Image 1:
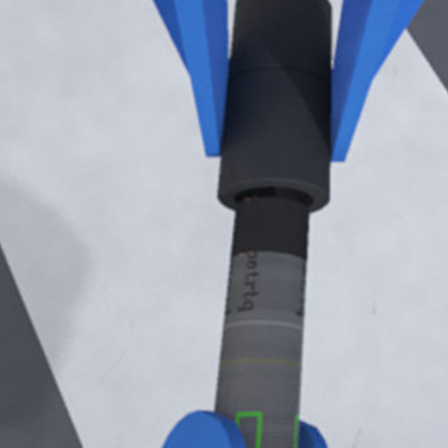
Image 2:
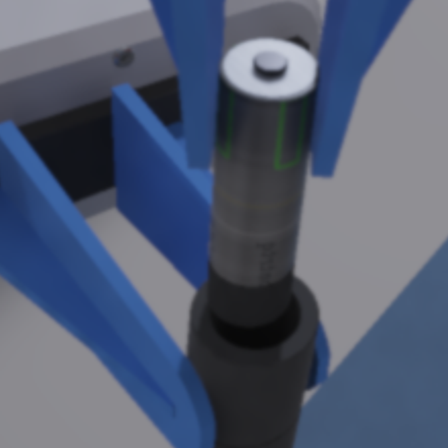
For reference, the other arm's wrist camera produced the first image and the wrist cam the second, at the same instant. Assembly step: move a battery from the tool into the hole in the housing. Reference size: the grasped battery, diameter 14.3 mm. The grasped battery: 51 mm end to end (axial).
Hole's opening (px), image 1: (274, 200)
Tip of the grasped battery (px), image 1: (273, 208)
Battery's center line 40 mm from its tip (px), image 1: (255, 438)
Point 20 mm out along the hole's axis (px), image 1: (268, 303)
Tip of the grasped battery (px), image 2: (249, 293)
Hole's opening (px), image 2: (256, 311)
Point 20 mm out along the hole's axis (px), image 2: (267, 233)
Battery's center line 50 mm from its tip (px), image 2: (270, 67)
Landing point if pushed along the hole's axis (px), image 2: (247, 303)
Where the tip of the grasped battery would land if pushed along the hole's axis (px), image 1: (273, 196)
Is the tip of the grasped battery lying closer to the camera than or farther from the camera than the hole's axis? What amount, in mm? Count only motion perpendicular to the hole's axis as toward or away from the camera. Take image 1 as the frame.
Closer, 2 mm
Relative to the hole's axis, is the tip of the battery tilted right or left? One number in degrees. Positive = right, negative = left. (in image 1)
1
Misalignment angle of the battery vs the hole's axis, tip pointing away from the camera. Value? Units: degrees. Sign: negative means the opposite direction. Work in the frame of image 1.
1
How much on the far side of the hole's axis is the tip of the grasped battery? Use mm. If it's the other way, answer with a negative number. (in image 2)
2
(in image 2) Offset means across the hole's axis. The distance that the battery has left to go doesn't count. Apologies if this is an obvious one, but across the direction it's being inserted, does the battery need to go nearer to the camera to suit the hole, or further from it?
nearer
